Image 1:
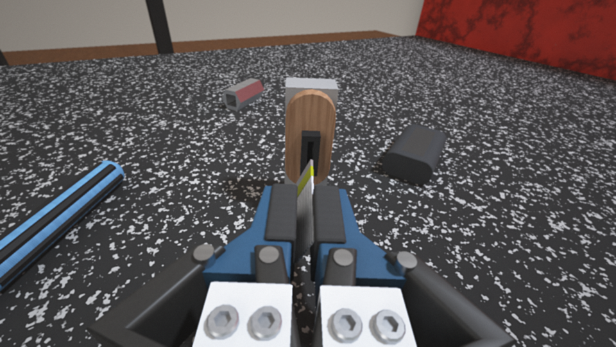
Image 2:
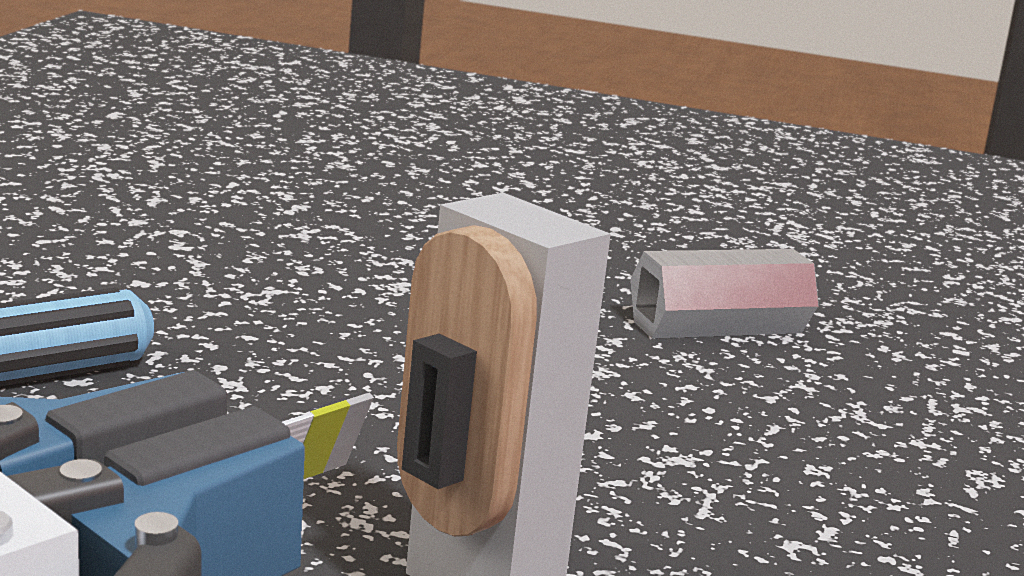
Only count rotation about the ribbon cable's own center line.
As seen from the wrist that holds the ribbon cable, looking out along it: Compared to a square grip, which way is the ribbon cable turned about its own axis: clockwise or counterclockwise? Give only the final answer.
Clockwise
